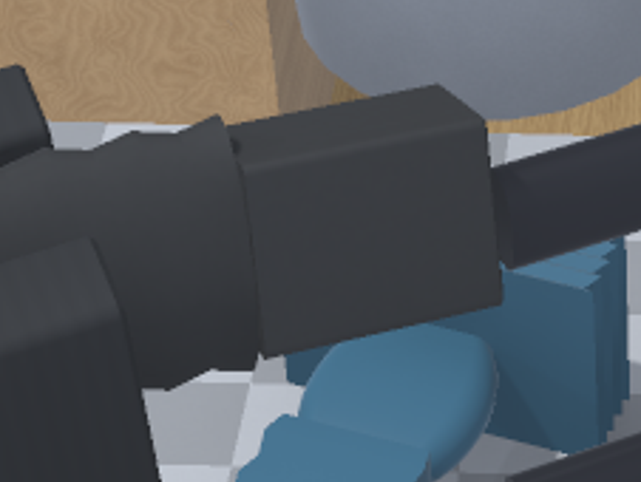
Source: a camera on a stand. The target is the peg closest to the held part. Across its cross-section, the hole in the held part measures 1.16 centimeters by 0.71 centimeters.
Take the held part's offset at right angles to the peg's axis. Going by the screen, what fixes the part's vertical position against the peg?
Bring it lower
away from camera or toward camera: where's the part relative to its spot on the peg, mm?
toward camera, 2.9 mm
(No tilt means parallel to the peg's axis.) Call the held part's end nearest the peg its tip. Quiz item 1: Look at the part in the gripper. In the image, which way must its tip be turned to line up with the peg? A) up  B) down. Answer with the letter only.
A
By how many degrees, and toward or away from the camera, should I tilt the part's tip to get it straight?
3 degrees, toward the camera.
